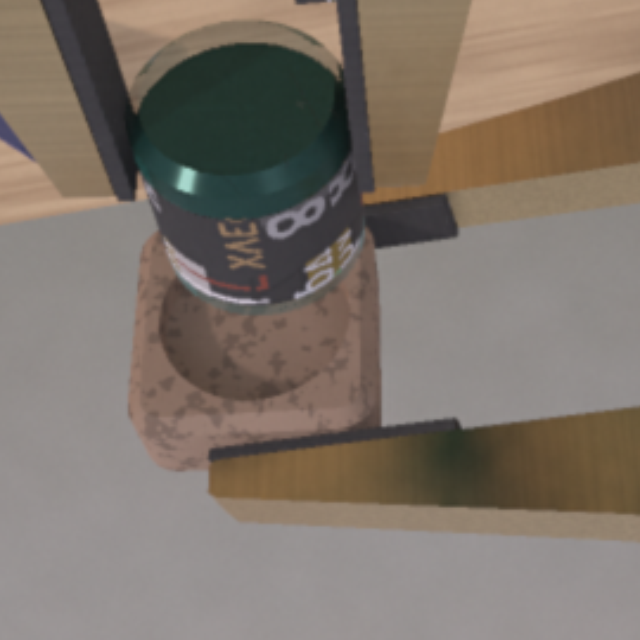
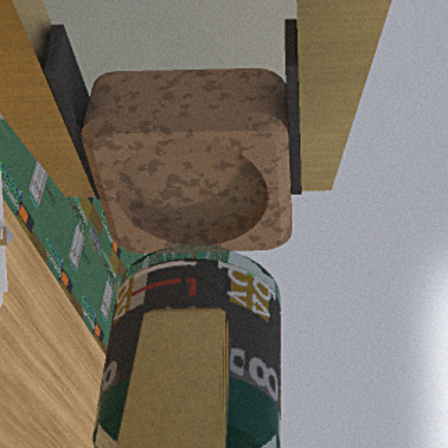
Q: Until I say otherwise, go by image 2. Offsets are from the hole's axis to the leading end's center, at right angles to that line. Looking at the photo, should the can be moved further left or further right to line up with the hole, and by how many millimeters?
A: Further left, 3.1 mm
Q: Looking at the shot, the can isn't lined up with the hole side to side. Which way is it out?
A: Right
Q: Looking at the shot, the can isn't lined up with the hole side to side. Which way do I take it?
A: Left
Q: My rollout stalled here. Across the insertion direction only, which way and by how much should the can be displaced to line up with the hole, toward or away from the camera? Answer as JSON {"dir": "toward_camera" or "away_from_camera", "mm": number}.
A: {"dir": "away_from_camera", "mm": 7.0}
